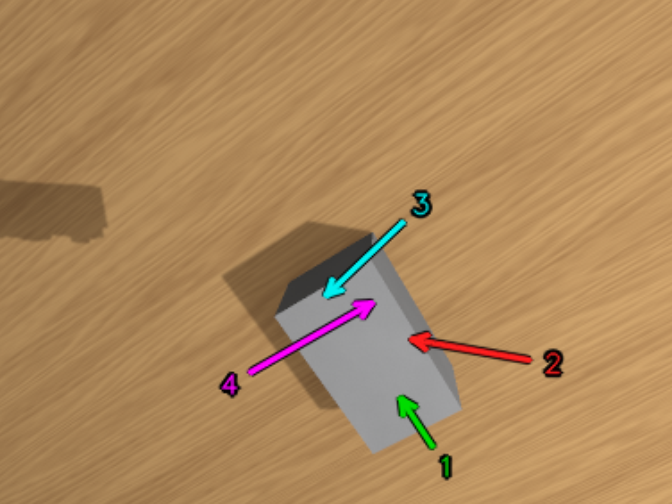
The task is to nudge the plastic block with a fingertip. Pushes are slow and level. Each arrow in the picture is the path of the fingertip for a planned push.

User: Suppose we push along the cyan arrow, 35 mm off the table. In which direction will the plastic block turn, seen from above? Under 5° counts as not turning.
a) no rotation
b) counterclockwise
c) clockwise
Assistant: b
